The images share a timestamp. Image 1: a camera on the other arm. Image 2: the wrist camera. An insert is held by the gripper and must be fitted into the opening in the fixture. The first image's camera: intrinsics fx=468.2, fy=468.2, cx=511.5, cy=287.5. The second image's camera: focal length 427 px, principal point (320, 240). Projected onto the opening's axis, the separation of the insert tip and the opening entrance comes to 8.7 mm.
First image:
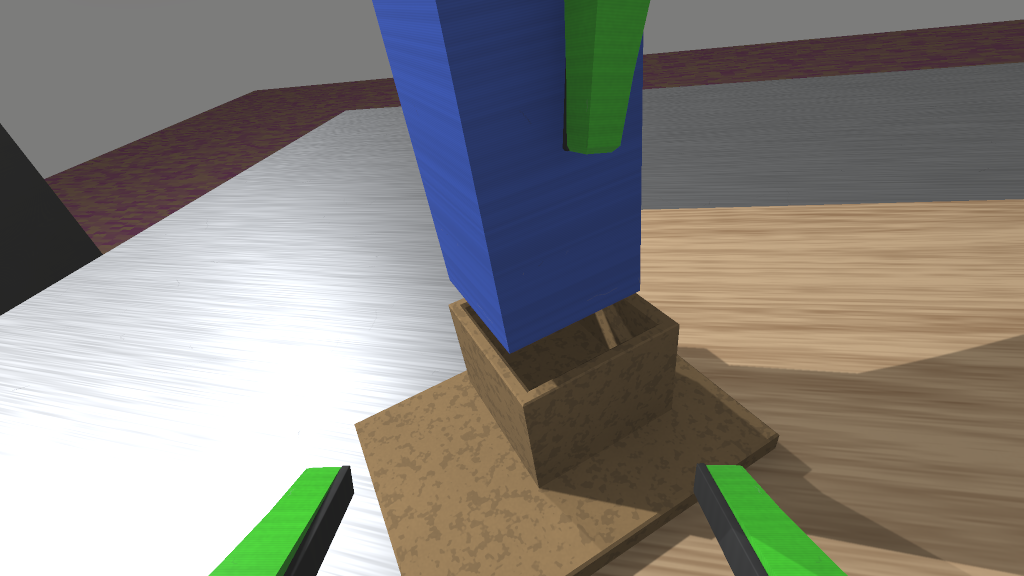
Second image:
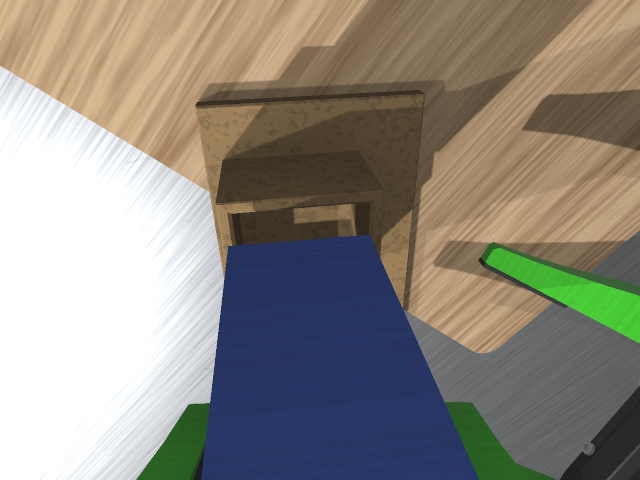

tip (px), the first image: (539, 288)
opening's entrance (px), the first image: (554, 312)
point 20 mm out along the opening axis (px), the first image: (547, 251)
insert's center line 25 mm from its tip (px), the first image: (526, 203)
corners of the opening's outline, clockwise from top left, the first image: (464, 305), (573, 258), (658, 321), (528, 388)
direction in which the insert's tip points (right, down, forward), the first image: [0.15, 0.80, 0.58]
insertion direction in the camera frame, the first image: [0.14, 0.80, 0.59]
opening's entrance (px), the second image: (305, 267)
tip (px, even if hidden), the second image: (302, 293)
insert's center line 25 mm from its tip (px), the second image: (312, 359)
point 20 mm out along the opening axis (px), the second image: (313, 310)
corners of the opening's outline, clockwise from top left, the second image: (231, 215), (371, 203), (366, 310), (246, 323)
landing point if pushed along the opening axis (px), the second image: (299, 276)
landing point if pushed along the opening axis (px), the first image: (542, 313)
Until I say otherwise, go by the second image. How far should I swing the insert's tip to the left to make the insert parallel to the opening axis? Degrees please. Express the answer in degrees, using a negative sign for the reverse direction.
+1
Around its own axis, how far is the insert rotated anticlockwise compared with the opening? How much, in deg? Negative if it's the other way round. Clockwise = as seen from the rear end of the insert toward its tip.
0
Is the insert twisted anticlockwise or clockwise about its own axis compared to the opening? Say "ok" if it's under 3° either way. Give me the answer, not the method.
ok
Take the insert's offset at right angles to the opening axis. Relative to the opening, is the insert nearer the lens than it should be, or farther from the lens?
Farther
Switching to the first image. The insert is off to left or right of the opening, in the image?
Left
